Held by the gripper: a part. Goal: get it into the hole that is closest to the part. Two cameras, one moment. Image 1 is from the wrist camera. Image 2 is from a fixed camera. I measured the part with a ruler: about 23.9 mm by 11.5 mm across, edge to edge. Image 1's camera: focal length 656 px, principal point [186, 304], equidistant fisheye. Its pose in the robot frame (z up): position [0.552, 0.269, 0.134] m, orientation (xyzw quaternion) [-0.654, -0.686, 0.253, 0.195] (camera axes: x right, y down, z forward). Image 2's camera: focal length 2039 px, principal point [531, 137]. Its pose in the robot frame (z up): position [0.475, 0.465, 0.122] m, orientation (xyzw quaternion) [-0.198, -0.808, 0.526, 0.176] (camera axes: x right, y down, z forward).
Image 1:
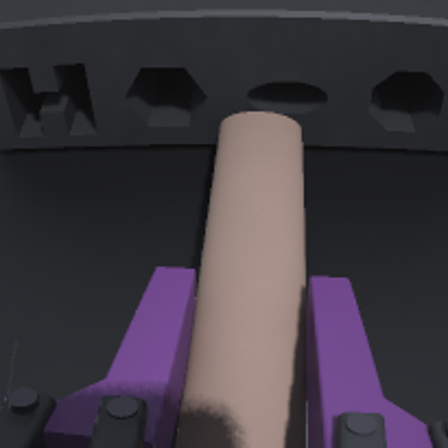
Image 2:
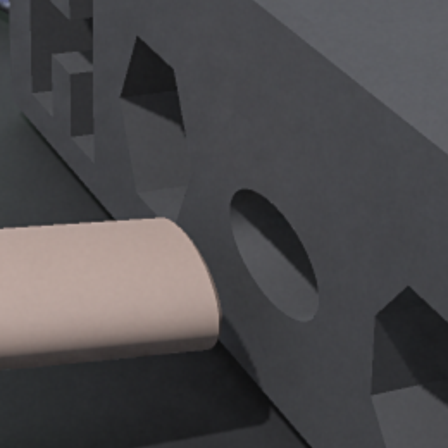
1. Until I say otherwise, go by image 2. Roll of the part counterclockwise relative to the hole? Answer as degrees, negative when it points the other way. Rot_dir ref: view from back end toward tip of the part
-1
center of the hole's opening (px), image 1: [287, 97]
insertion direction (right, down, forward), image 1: [0.07, -0.80, 0.60]
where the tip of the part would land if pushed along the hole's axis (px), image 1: [260, 113]
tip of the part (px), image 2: [187, 281]
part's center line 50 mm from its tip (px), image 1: [254, 242]
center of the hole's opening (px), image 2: [272, 253]
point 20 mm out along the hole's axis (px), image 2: [97, 284]

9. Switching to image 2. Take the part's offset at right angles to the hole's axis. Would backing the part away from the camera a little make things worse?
Yes
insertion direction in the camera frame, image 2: [0.86, -0.13, 0.49]

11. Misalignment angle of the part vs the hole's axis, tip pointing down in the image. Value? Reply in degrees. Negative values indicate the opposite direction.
+5

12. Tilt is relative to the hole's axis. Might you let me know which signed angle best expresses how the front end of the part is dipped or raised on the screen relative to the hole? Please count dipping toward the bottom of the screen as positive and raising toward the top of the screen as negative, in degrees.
+5°
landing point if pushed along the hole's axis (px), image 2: [243, 271]
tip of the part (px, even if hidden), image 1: [260, 127]

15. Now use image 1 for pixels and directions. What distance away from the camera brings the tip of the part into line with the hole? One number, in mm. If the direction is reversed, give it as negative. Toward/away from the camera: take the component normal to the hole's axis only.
-5.4

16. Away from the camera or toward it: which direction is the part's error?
Away from the camera.
